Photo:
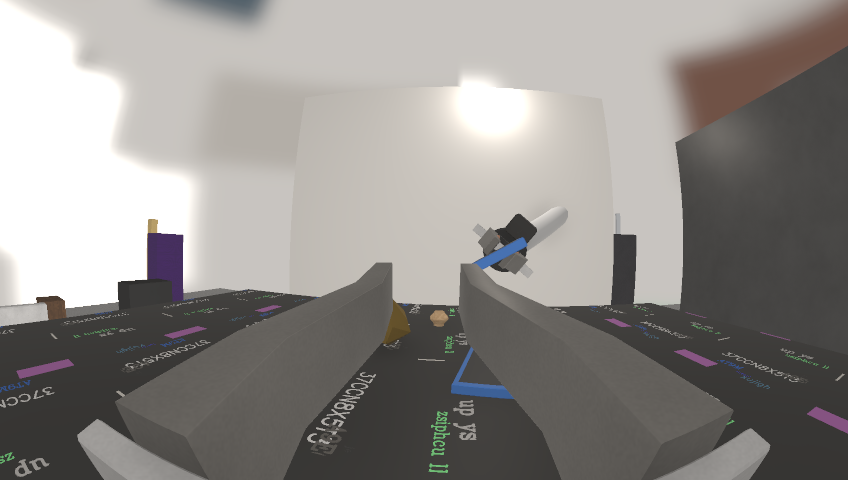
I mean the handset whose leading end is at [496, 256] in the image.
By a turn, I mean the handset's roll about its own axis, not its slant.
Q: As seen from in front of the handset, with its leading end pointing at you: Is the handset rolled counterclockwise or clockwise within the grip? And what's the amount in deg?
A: clockwise, 22 deg
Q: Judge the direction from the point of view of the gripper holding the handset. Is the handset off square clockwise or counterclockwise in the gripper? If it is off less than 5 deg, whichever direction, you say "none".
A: counterclockwise
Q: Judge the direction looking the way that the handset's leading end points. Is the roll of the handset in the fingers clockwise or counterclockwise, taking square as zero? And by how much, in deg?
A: counterclockwise, 22 deg
